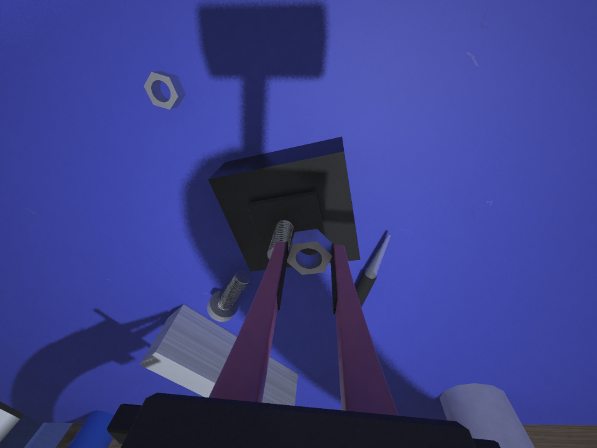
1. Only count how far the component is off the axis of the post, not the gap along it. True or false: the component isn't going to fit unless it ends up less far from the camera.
False
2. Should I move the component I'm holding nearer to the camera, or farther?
I should move it farther.
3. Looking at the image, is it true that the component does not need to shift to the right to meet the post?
Yes
